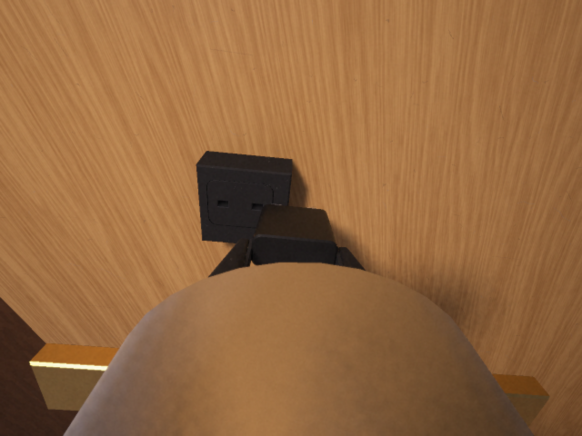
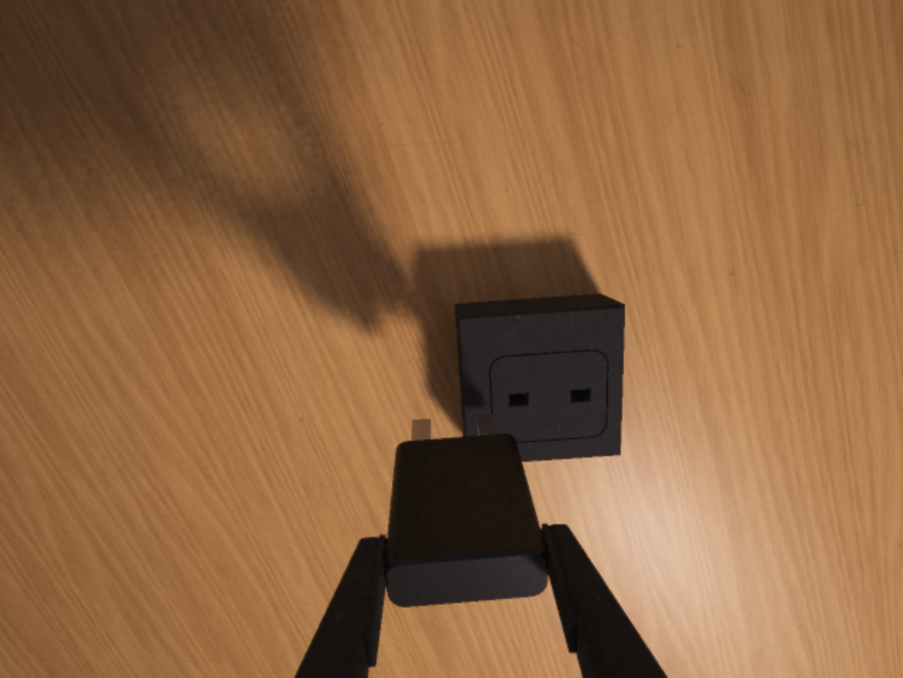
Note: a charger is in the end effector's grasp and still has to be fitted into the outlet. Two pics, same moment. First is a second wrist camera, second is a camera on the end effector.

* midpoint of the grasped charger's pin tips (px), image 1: (293, 208)
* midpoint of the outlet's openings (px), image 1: (240, 205)
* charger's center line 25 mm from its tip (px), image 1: (293, 223)
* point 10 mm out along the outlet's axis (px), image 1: (237, 213)
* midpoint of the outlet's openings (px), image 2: (549, 397)
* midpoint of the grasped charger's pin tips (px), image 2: (453, 420)
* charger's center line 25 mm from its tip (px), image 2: (457, 470)
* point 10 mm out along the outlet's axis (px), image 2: (556, 408)
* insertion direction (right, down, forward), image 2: [-0.02, -0.25, 0.97]
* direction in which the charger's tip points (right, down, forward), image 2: [-0.05, -0.43, 0.90]
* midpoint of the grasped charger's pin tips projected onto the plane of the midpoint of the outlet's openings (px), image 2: (453, 415)
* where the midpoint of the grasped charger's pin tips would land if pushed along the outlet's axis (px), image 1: (293, 204)
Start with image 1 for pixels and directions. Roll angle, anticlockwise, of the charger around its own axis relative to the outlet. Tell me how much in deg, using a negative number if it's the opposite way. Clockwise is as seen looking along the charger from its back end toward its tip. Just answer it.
0.0
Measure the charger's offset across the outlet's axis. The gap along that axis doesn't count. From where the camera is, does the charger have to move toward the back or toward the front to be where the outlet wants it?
back
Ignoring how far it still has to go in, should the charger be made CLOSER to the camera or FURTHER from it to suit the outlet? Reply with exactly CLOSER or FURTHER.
FURTHER
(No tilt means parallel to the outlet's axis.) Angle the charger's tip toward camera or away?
toward
